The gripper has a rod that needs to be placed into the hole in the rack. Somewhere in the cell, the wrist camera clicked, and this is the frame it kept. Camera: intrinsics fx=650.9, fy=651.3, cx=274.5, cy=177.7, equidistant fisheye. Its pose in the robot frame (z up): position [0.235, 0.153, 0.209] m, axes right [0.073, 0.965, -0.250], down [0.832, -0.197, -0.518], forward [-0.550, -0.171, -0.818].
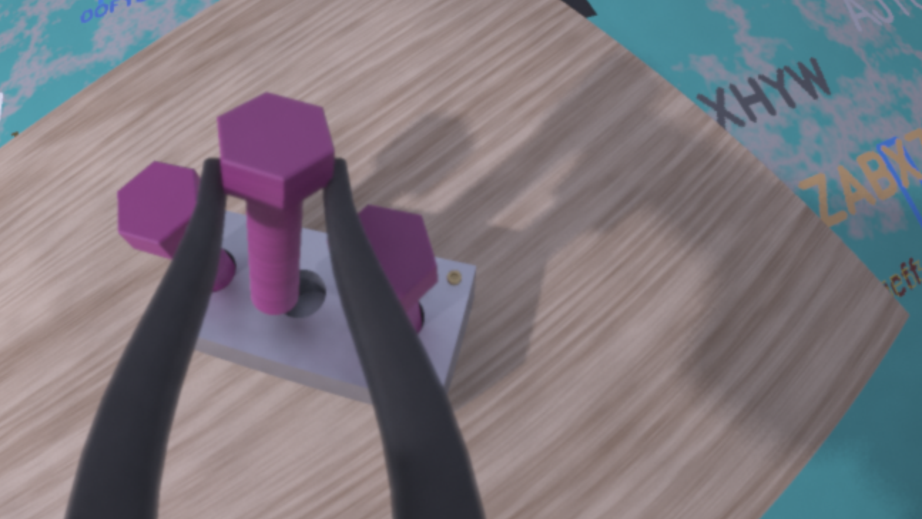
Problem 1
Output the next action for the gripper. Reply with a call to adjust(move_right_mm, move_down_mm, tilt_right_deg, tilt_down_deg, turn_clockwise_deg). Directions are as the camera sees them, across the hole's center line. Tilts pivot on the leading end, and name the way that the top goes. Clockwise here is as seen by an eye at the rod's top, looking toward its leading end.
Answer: adjust(4.7, -5.3, -14, 9, 0)

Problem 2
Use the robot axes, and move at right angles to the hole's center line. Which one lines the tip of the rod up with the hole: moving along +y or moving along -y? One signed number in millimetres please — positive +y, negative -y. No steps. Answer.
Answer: 5.1

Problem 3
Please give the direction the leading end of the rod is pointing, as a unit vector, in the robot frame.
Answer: [0.14, -0.26, -0.96]

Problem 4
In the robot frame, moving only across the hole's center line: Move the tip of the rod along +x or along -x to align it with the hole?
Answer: -x

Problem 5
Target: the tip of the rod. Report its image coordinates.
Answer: (274, 294)

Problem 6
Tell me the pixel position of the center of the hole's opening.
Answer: (300, 293)

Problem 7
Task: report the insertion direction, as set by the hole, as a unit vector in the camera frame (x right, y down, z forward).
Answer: [0.25, 0.52, 0.82]

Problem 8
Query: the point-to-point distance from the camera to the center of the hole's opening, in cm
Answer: 20.1 cm

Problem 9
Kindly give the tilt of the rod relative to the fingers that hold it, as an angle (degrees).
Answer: 75°

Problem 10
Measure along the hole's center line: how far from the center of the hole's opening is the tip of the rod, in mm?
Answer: 13.7 mm

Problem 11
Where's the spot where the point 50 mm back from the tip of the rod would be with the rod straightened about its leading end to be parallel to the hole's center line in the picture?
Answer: (217, 211)

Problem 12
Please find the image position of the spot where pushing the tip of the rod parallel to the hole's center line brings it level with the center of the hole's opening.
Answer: (285, 310)
